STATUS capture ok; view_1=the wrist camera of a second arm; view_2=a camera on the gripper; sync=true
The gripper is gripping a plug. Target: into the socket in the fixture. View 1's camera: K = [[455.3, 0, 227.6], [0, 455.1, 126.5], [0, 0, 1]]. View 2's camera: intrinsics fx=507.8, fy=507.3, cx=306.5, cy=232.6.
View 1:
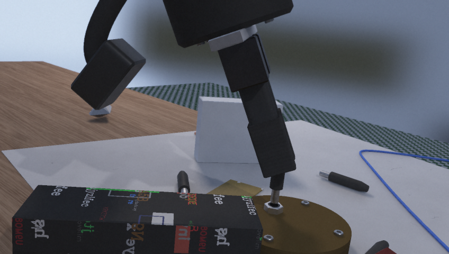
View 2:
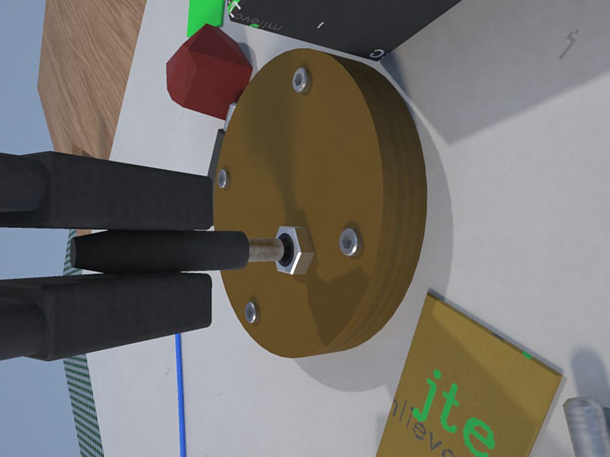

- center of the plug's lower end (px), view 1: [274, 203]
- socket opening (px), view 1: [274, 204]
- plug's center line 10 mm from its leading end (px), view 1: [275, 189]
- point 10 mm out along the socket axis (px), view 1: [275, 191]
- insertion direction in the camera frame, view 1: [-0.10, 0.96, 0.25]
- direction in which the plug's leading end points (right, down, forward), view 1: [-0.10, 0.96, 0.25]
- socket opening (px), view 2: [284, 249]
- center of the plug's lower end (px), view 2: [280, 249]
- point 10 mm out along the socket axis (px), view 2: [248, 250]
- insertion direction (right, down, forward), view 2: [0.82, 0.01, 0.58]
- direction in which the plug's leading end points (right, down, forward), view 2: [0.82, 0.01, 0.58]
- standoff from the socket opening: 1.3 mm
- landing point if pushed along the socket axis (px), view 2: [285, 249]
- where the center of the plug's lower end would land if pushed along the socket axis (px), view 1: [273, 204]
